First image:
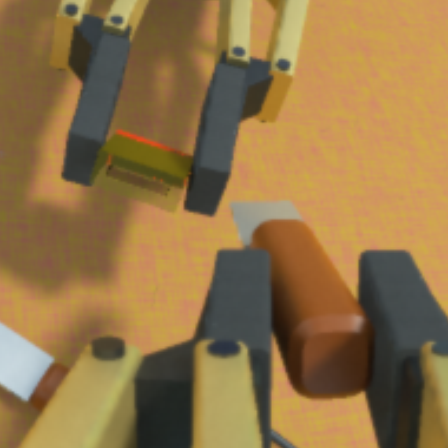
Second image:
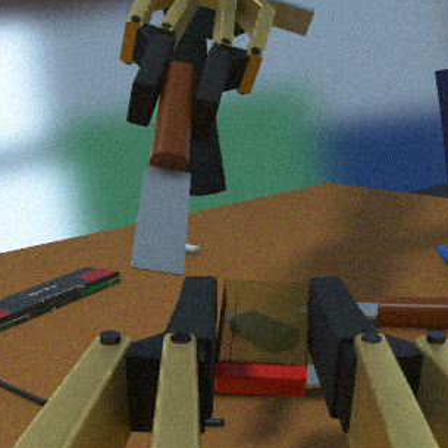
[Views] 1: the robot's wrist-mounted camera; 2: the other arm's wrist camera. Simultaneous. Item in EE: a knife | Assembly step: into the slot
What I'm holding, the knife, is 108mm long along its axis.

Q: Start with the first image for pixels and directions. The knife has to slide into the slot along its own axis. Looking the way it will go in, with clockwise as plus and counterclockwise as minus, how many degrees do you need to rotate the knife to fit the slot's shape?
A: +18°
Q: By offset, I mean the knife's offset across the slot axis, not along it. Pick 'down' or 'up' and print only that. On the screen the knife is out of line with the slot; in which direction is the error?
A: down
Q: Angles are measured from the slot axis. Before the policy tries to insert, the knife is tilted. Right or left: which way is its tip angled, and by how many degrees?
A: Left, 6 degrees
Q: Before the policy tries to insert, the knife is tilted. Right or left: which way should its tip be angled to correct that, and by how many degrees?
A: Right, 6 degrees
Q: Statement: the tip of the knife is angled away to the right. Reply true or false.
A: false
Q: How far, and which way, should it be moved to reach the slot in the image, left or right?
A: 34.0 mm left
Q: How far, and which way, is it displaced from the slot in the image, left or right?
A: 34.0 mm right
